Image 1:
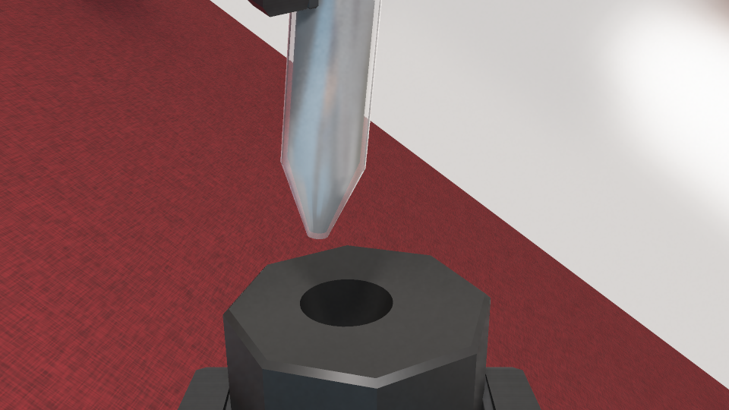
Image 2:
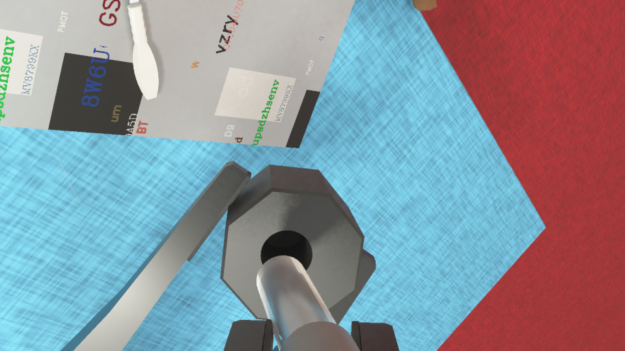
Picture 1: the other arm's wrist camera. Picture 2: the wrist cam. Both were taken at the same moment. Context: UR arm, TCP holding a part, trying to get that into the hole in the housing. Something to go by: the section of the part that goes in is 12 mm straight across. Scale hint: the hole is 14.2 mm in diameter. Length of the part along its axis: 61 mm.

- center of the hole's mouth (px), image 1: (346, 301)
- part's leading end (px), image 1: (317, 235)
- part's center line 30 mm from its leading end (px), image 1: (334, 24)
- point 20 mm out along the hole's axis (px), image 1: (344, 178)
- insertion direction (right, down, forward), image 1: [0.01, 0.92, 0.38]
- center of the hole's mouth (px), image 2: (286, 255)
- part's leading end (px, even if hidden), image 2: (274, 264)
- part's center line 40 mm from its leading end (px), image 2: (306, 334)
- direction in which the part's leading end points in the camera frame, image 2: [-0.21, -0.20, 0.96]
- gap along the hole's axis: 11 mm
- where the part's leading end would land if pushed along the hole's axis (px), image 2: (273, 249)
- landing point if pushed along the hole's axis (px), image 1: (319, 303)
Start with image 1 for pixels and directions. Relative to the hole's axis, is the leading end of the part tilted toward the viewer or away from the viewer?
toward
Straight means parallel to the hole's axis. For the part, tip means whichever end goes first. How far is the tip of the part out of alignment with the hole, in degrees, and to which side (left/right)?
6 degrees, left
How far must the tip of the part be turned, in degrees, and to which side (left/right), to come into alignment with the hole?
6 degrees, right
